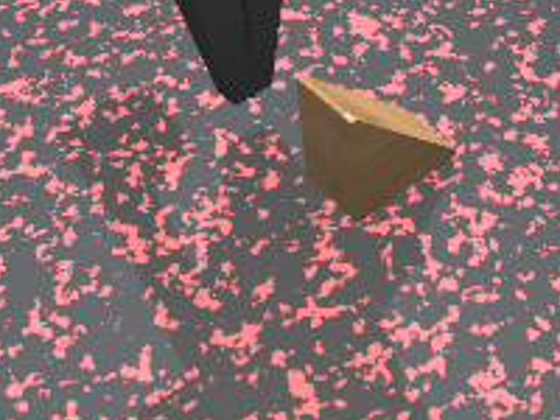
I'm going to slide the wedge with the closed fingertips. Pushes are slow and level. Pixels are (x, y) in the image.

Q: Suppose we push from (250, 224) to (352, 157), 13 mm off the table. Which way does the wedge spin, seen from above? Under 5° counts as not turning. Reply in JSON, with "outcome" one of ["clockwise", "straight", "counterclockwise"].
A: {"outcome": "straight"}
